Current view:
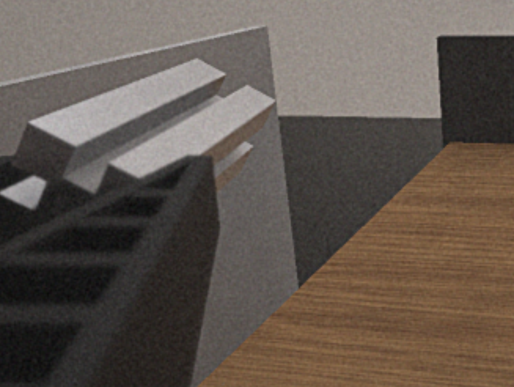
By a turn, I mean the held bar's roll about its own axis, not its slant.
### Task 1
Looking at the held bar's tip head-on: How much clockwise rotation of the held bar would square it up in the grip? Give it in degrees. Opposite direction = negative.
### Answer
29.6
